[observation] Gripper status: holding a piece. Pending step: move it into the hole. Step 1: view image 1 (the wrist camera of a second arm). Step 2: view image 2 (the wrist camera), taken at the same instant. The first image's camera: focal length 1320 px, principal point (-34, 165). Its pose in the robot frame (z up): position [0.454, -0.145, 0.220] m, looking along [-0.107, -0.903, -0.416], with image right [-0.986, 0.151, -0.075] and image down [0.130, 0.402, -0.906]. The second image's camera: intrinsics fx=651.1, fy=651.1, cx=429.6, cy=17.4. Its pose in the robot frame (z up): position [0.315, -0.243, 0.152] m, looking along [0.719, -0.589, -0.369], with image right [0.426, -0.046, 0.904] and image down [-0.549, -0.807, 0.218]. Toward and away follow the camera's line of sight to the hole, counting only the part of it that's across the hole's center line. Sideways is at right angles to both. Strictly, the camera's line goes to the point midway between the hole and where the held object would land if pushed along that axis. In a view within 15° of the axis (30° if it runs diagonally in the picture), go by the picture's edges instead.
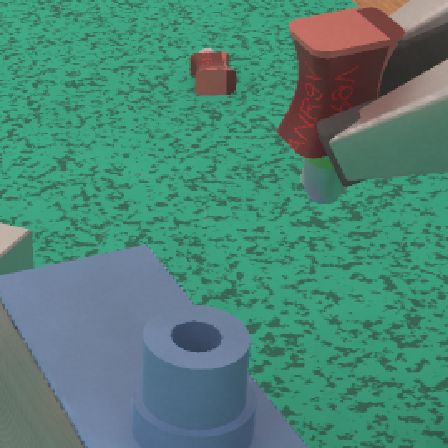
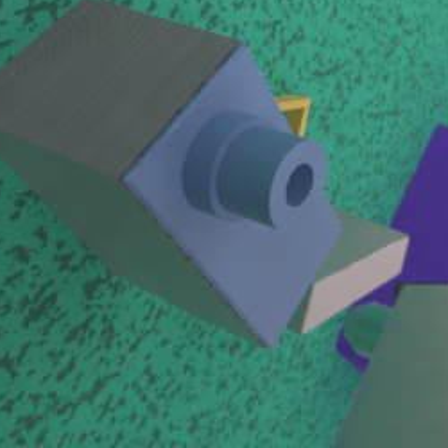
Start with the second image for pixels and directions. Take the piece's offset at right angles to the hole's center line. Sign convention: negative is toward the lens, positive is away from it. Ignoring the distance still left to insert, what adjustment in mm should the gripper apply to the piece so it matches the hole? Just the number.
10.9

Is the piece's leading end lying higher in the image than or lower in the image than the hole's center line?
Lower

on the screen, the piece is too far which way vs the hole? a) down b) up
a
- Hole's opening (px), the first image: (196, 336)
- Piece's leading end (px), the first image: (322, 195)
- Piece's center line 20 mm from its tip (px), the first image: (335, 104)
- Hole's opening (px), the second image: (300, 185)
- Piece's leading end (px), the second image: (352, 322)
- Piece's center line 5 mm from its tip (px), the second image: (376, 331)
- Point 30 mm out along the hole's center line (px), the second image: (418, 223)
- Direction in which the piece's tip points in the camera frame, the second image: [-0.88, -0.07, 0.47]
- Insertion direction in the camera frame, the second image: [-0.89, -0.15, 0.43]
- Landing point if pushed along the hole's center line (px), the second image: (232, 272)
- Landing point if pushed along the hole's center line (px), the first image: (310, 319)

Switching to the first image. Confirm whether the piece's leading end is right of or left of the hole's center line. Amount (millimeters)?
21.4 mm right

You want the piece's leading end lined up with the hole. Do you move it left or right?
Left
